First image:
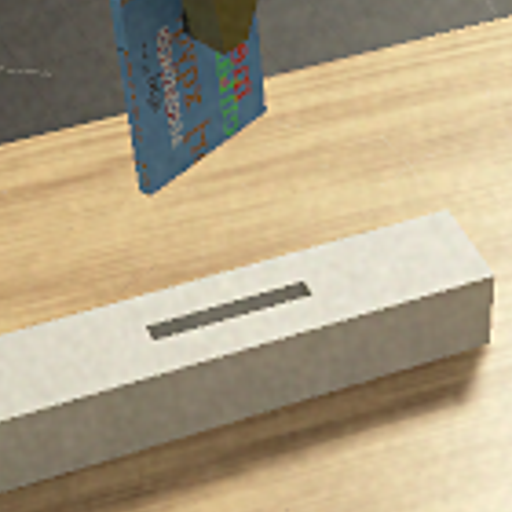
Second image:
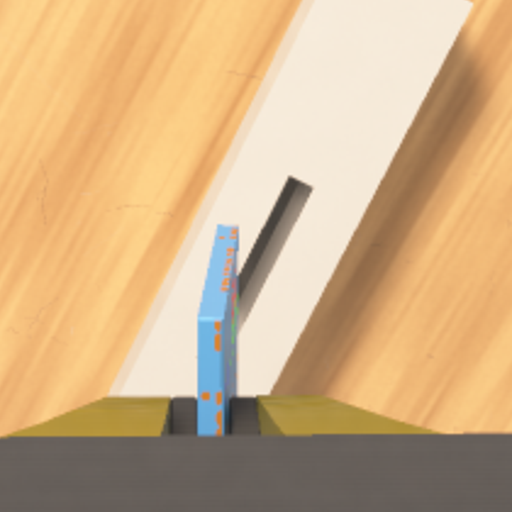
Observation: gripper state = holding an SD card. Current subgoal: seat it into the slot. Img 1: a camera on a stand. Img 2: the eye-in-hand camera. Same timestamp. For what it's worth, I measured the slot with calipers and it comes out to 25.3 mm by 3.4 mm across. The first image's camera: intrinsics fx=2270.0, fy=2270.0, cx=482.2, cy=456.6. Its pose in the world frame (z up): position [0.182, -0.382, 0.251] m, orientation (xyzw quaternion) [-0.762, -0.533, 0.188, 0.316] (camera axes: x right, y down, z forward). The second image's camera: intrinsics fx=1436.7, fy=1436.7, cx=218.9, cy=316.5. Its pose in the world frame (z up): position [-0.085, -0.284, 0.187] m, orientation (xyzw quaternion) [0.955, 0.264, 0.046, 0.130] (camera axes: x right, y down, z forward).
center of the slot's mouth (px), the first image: [230, 310]
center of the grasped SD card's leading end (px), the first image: [204, 151]
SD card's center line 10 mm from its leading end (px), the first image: [196, 93]
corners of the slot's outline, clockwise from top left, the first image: [145, 326], [304, 280], [312, 294], [153, 340]
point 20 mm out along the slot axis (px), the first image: [225, 207]
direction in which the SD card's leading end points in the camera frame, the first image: [0.02, 0.70, 0.71]
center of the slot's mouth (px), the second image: [254, 274]
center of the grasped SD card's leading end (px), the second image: [227, 339]
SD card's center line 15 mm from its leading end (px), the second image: [220, 388]
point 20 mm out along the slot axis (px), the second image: [262, 319]
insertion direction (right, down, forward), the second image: [-0.02, -0.27, 0.96]
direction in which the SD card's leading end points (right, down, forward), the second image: [0.05, -0.29, 0.96]
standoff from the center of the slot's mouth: 28 mm
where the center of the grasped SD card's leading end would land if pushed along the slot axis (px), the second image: [222, 272]
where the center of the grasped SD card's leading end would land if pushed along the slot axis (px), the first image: [211, 297]
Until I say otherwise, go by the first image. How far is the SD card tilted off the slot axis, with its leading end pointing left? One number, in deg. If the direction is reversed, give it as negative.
-3.6
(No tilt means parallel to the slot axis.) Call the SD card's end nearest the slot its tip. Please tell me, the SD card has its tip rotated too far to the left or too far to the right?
Too far to the right.
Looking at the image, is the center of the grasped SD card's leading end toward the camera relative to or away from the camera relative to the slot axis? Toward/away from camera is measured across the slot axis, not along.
away
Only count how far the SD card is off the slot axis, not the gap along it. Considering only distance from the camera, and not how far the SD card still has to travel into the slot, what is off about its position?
It is too far from the camera
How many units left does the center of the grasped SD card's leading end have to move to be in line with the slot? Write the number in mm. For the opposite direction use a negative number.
-3
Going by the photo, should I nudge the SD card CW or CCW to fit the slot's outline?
Nudge it 26.1° CW.
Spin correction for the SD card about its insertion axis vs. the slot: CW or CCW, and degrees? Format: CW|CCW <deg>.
CW 26.1
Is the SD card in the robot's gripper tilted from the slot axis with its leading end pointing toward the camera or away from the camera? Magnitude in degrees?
1.9° toward
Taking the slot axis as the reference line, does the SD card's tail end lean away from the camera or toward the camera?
away
